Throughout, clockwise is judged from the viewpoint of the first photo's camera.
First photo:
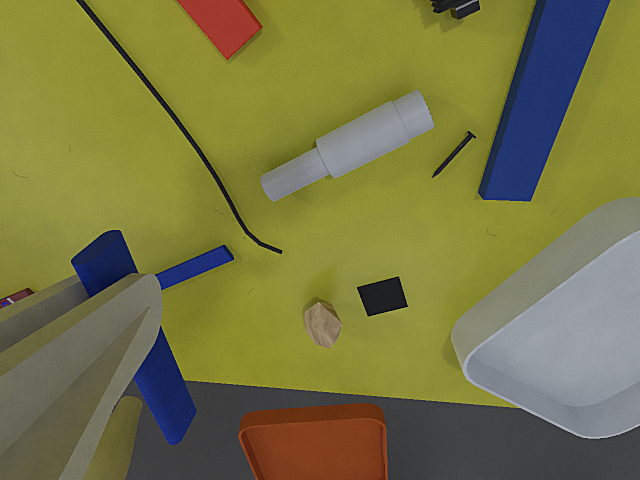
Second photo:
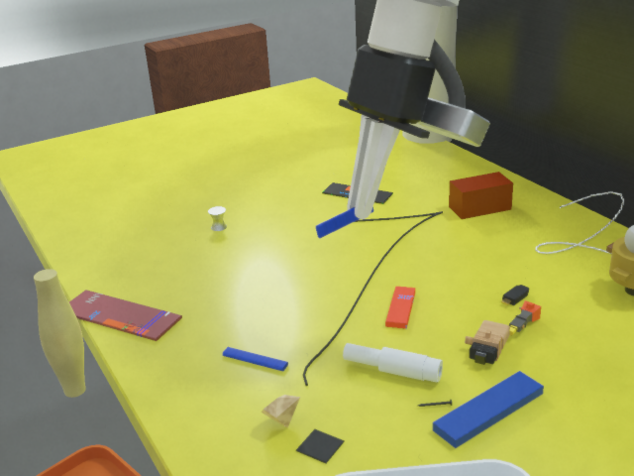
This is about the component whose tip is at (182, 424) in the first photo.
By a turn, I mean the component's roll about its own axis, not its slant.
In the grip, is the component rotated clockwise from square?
yes
